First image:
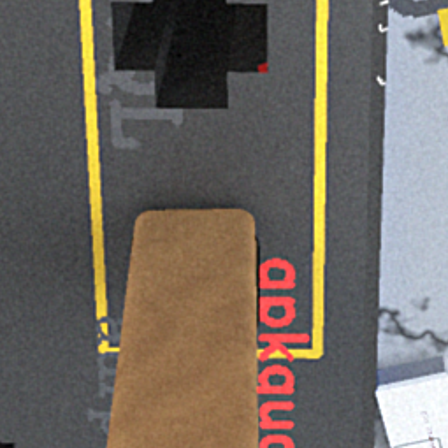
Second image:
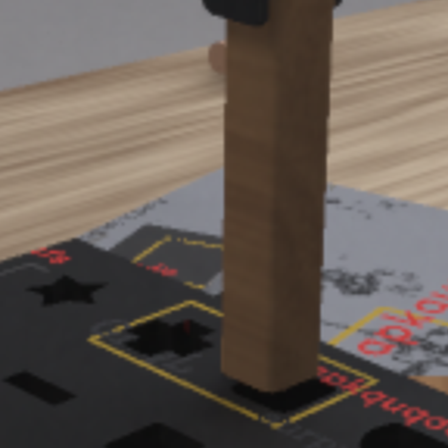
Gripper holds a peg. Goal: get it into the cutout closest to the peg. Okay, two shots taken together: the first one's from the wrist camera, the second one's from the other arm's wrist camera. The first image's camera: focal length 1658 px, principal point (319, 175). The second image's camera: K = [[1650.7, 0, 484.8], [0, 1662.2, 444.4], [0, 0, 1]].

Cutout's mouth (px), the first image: (196, 282)
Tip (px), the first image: (196, 261)
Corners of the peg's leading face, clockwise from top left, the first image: (134, 209), (254, 207), (256, 311), (139, 313)
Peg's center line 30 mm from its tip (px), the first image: (188, 406)
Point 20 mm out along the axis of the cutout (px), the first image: (183, 375)
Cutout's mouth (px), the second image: (283, 388)
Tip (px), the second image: (269, 373)
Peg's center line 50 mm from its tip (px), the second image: (277, 104)
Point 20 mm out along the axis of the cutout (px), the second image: (283, 287)
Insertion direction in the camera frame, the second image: [-0.06, 0.88, 0.47]
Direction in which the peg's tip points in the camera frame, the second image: [-0.08, 0.89, 0.44]
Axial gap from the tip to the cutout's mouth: 2 mm
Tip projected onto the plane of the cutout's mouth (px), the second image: (269, 381)
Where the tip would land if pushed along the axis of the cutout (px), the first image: (197, 254)
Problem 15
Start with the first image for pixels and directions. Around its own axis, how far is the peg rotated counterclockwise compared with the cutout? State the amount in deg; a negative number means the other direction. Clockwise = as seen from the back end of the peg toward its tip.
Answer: 1
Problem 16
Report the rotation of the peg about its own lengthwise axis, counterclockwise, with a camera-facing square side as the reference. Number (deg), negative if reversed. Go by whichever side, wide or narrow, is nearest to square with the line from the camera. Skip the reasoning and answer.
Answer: 5
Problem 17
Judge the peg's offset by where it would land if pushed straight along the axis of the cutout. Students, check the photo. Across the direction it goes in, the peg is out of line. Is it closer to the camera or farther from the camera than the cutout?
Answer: Closer
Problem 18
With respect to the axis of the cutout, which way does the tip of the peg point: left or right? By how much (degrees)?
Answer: Left, 2 degrees
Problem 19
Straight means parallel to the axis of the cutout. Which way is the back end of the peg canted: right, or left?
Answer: It's canted right.
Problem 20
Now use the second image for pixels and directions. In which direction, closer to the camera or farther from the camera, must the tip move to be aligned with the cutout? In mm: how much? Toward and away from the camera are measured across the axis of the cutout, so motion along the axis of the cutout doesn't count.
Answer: Closer, 3 mm
